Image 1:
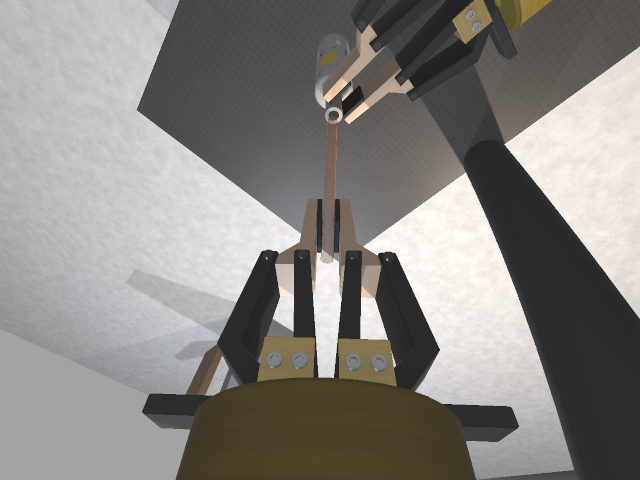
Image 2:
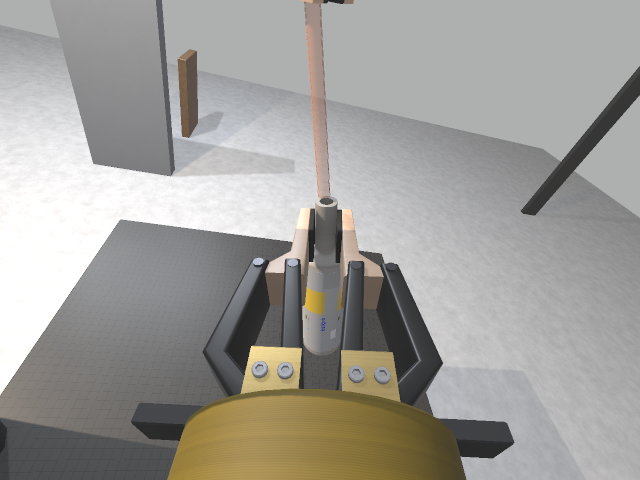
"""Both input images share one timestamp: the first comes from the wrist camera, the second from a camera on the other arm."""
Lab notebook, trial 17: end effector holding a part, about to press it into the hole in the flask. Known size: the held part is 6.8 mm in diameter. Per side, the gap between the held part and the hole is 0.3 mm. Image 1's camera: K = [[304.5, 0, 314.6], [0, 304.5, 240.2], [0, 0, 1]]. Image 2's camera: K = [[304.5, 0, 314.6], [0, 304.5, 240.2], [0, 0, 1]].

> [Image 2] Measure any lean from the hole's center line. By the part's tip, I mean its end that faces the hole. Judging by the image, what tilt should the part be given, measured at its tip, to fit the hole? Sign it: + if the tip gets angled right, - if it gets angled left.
-4.7°
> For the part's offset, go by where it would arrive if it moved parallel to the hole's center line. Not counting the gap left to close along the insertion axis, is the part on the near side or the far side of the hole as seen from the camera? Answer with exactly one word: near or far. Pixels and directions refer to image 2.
far
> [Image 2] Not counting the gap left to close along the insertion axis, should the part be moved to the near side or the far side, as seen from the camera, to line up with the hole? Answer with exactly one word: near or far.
near
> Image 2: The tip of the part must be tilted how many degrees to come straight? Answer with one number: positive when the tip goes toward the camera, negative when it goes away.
-6.2°
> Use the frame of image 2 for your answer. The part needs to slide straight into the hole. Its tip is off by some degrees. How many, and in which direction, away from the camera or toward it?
6.2 degrees, toward the camera.
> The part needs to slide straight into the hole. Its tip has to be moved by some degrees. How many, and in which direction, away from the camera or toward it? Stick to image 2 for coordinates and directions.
6.2 degrees, away from the camera.
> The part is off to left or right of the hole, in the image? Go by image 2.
Left
